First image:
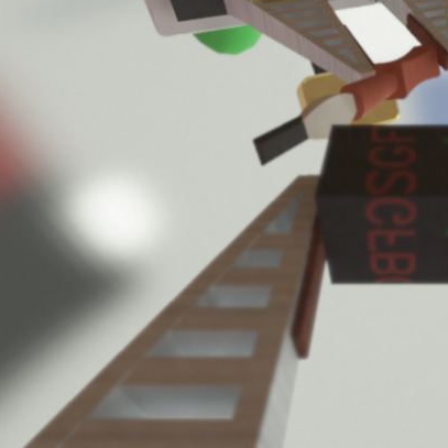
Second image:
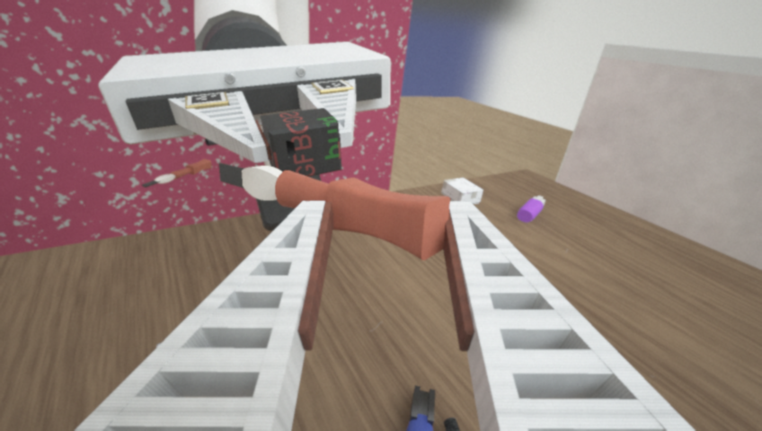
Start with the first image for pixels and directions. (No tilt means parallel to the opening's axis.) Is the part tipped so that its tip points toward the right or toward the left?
Its tip points toward the left.

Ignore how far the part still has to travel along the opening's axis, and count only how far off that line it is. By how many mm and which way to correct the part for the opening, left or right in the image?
21.1 mm right

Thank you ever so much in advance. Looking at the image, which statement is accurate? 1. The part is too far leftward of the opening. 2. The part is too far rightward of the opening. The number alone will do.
1

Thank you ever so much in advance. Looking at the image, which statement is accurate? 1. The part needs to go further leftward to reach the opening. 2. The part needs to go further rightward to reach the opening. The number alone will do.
2
